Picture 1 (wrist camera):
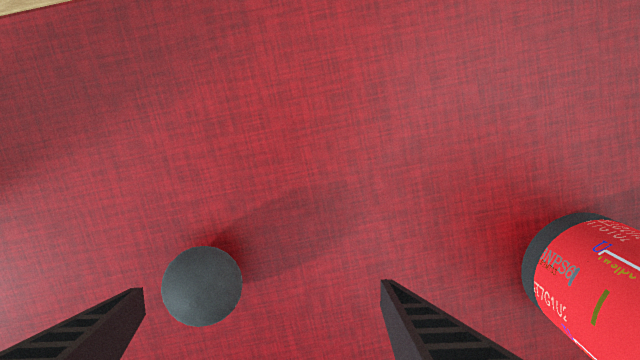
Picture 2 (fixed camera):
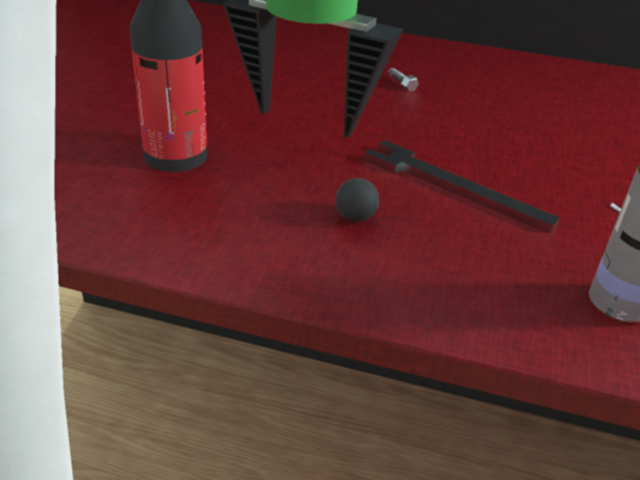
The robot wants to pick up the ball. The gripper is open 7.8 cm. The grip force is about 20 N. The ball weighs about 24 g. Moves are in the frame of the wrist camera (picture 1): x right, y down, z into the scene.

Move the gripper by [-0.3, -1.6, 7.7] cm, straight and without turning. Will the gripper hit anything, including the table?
No.

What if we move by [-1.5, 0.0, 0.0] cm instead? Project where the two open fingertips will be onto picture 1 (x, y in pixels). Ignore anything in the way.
[99, 300] and [335, 292]

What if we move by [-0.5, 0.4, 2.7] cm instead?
[159, 291] and [358, 285]
